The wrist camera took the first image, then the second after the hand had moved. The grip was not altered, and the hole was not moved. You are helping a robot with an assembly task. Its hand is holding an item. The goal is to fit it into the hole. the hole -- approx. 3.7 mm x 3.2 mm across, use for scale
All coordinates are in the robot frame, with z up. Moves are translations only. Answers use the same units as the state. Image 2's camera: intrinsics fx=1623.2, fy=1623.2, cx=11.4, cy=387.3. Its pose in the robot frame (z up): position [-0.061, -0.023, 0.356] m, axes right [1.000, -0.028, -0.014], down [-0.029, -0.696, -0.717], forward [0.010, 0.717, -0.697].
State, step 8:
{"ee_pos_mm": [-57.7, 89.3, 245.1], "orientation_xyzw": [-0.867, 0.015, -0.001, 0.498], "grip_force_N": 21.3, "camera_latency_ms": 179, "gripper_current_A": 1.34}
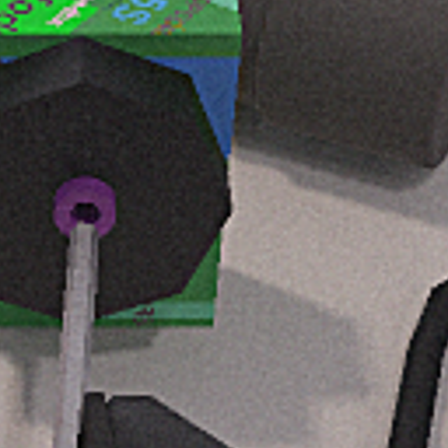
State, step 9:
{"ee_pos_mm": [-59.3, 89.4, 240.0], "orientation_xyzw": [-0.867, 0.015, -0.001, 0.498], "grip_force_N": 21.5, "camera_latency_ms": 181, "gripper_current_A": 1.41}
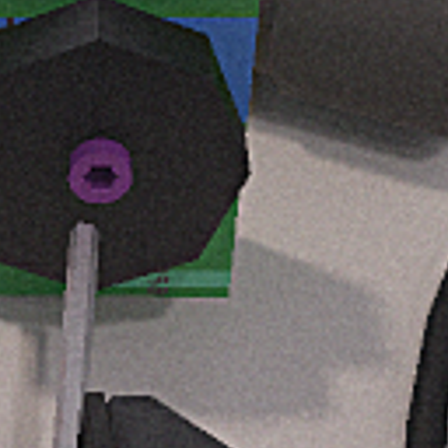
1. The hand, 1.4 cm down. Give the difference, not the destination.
[0.0, 0.0, -14.0]
